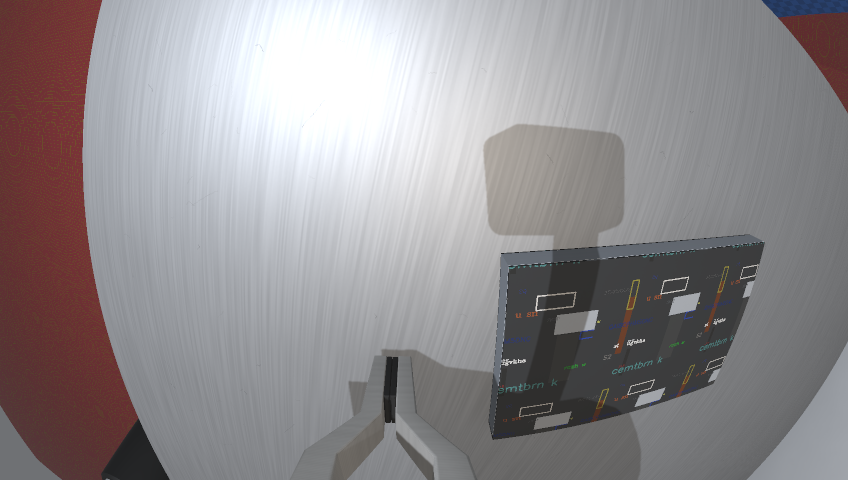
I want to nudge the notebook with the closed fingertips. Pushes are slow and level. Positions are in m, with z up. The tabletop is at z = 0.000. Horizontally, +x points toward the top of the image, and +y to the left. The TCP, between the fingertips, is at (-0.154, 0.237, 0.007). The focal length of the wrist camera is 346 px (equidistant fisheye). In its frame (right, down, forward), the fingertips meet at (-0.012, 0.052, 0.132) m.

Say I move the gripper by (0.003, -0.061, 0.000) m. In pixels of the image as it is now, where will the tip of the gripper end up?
(541, 358)

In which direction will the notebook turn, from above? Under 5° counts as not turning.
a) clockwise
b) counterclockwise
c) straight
c
